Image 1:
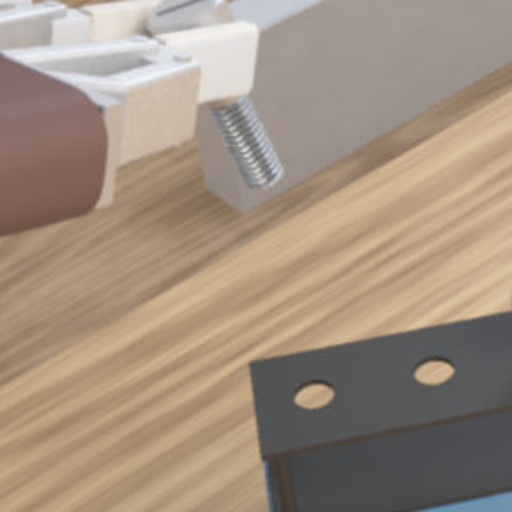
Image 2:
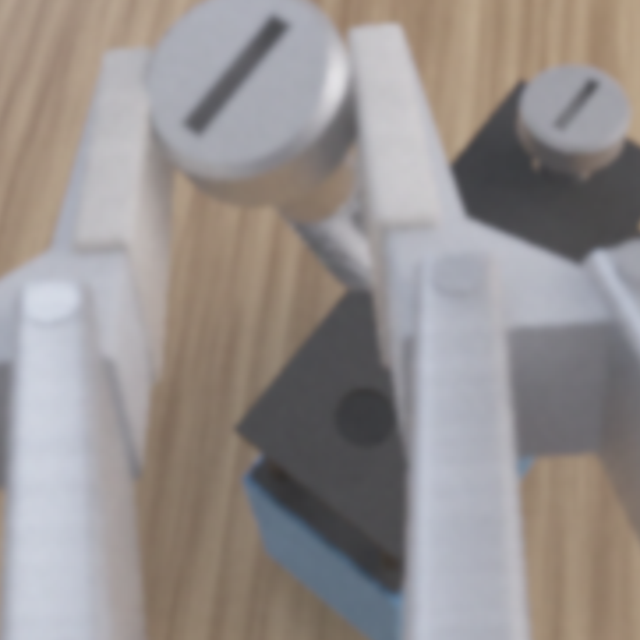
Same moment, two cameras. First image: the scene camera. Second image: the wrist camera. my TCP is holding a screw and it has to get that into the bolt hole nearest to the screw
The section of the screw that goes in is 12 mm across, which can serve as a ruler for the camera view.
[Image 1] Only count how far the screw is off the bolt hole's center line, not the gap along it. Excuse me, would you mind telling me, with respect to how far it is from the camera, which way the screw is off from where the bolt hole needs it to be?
Too near the camera

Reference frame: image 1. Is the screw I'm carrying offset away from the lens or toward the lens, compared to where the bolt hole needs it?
It's offset toward the lens.

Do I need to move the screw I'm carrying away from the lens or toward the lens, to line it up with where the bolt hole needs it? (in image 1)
I need to move it away from the lens.

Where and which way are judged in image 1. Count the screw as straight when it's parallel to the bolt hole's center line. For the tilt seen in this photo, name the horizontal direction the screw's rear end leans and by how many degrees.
Left, 13°

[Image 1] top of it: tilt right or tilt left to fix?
right

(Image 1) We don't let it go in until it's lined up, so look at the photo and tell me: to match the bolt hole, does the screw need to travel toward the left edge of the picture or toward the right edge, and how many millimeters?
Toward the right edge, 3 mm

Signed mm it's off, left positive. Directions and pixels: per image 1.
3 mm

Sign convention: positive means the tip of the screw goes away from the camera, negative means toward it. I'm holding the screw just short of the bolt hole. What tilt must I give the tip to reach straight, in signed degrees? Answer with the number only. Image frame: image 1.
6

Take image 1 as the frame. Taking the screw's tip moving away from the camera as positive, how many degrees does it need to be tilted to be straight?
6°
